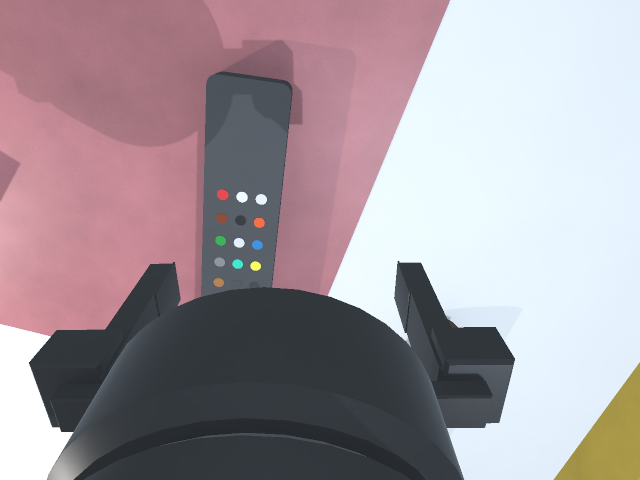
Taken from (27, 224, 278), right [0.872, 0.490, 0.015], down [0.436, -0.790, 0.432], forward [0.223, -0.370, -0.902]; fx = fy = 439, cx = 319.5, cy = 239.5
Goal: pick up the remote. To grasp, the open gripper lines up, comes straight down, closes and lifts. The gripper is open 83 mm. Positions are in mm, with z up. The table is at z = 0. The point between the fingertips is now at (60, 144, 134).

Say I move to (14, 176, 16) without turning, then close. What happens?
It's held firmly, and lifts cleanly.

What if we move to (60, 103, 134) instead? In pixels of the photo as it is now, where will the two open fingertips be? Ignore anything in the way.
(140, 356) and (340, 355)

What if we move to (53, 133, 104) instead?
(172, 259) and (357, 258)

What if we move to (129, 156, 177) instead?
(357, 413) and (616, 411)

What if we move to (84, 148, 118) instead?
(244, 277) and (440, 276)
